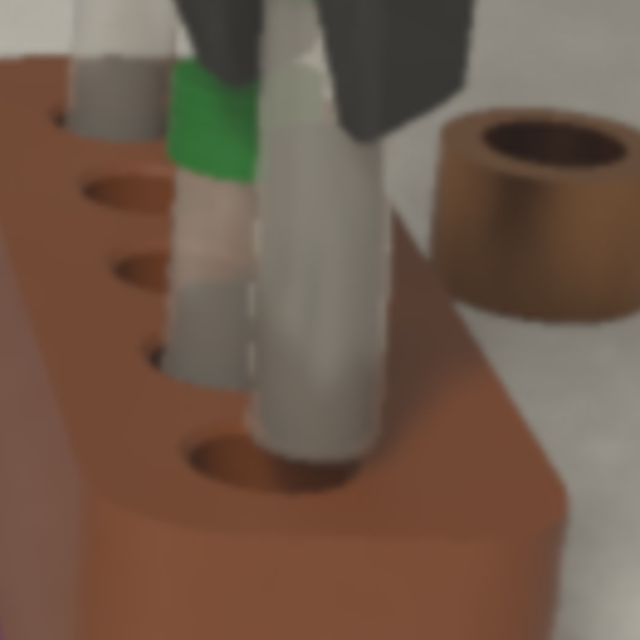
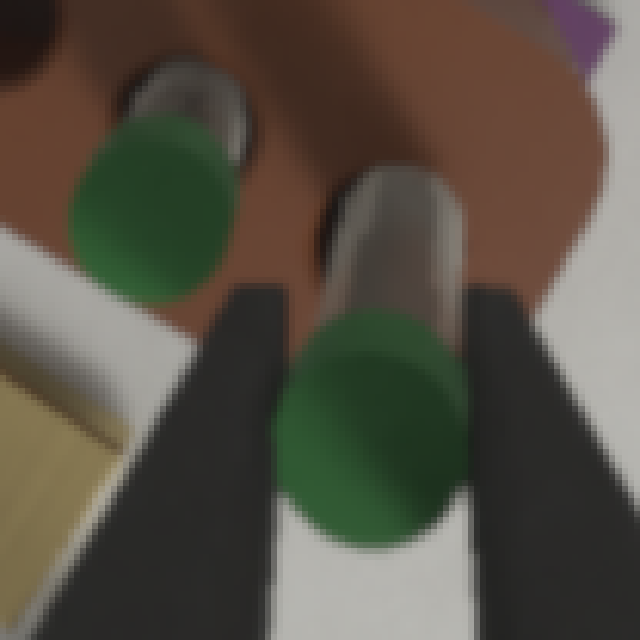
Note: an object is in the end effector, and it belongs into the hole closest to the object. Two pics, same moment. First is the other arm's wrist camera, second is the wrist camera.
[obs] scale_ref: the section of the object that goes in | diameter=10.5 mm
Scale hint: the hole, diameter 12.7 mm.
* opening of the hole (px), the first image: [269, 456]
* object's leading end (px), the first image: [313, 439]
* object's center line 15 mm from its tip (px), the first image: [320, 267]
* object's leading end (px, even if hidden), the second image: [402, 221]
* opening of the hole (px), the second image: [383, 248]
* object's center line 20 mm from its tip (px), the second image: [391, 301]
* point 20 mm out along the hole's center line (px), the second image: [384, 331]
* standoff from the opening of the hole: 2 mm
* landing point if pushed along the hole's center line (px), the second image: [402, 215]
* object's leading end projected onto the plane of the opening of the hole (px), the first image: [311, 457]

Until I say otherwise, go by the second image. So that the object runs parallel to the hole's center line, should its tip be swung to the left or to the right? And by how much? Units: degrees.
3 deg left

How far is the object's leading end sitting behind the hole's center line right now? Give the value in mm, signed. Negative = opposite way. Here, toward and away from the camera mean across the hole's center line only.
-3
